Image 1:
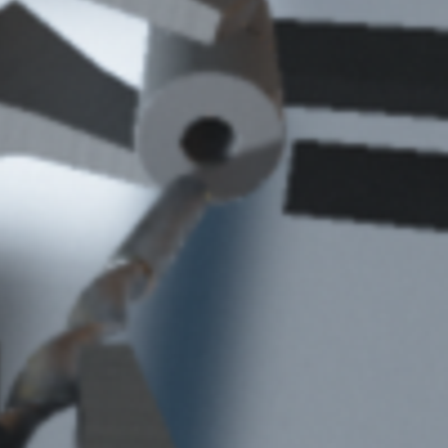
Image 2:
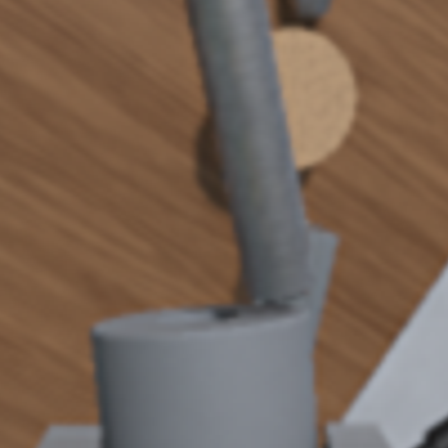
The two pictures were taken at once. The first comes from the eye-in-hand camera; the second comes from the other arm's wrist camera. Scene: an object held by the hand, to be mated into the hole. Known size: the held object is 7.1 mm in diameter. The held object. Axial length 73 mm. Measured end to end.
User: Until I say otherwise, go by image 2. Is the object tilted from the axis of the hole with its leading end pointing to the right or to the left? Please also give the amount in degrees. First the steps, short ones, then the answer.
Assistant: Leading end at (282, 292)
20 mm back along its center line: (243, 94)
If it were straight, that would be at (268, 87)
The difference has a component of 27.5 px to the left
At about 10.51 px/mm, that's 27.5 / 10.51 = 2.6 mm
Its tail end leans asin(2.6 / 20) = 7° that way, so its leading end points to the right
=> Right, 7°
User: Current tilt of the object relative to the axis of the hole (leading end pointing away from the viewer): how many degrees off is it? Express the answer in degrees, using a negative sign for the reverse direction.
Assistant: 16
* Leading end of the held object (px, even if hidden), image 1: (188, 195)
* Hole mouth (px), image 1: (209, 141)
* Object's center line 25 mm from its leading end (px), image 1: (143, 257)
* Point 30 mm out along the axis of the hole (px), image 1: (209, 254)
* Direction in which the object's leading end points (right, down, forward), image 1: [0.36, -0.42, 0.83]
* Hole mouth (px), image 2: (199, 317)
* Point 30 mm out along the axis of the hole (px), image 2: (173, 10)
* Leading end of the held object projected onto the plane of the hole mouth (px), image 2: (284, 311)
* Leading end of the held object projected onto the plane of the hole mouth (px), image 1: (188, 189)
